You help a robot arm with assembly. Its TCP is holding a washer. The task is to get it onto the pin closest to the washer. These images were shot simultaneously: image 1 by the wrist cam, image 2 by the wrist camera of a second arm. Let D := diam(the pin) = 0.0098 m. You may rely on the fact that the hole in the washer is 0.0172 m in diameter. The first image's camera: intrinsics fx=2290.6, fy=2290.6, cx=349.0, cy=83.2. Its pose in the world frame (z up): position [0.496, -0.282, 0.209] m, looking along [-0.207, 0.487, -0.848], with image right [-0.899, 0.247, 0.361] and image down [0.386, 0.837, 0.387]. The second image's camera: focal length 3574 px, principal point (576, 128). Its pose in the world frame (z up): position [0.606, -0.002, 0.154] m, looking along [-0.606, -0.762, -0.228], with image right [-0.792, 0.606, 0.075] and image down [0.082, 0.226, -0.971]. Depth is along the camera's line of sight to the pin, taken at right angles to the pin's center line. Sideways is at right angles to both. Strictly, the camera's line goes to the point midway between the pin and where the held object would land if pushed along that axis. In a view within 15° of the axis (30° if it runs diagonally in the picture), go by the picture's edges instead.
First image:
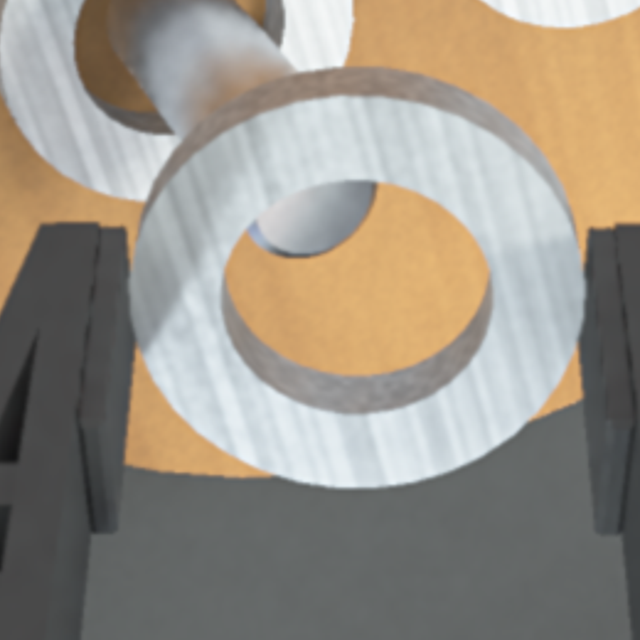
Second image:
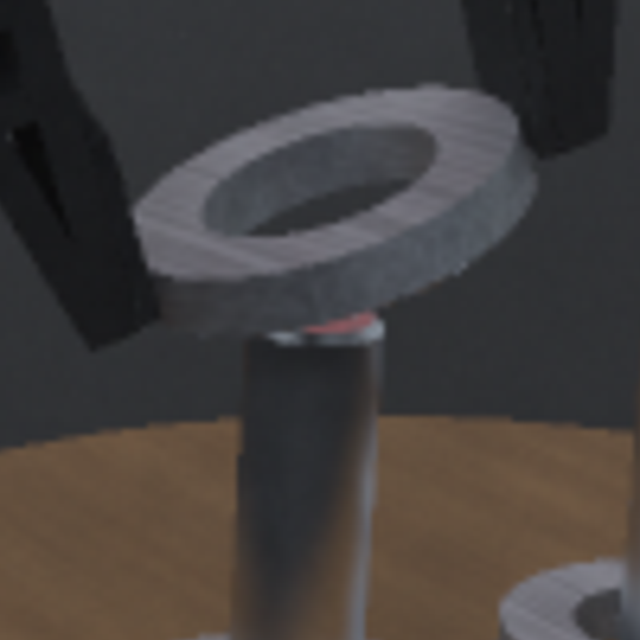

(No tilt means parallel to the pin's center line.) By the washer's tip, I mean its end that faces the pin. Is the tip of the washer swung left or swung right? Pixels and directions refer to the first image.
It's swung right.

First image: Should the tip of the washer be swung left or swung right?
It should be swung left.

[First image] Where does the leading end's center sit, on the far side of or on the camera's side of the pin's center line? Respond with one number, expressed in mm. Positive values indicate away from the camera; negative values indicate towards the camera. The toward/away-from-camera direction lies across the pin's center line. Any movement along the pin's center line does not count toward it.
1.9

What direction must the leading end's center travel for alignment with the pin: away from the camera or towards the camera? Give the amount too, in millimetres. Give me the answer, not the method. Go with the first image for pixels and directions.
towards, 1.9 mm

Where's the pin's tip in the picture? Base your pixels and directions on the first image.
(313, 198)

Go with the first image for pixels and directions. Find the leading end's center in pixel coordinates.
(356, 263)

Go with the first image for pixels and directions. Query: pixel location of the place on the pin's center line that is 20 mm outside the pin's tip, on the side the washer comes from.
(432, 343)

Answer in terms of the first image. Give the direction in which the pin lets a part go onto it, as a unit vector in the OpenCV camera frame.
[-0.36, -0.39, 0.85]

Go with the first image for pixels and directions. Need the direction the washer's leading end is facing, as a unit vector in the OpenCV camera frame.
[0.00, -0.44, 0.90]

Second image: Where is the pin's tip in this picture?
(315, 315)

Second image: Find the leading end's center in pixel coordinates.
(338, 237)

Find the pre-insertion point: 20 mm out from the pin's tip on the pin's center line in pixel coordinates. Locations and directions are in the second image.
(332, 38)

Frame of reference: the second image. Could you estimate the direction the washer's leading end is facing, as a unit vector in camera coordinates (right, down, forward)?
[0.26, 0.89, 0.37]

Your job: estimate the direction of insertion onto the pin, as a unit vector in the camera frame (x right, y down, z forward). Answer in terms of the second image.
[-0.07, 0.97, 0.23]

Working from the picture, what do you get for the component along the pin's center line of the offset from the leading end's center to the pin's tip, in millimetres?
6.2 mm

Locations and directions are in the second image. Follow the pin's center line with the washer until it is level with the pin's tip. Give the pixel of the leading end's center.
(332, 322)

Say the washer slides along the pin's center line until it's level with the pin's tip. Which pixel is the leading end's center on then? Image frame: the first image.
(323, 221)

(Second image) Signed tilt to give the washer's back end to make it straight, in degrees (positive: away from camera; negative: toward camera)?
+9°

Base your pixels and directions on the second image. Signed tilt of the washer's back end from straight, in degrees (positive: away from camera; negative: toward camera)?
-9°

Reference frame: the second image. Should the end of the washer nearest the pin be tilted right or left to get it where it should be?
left
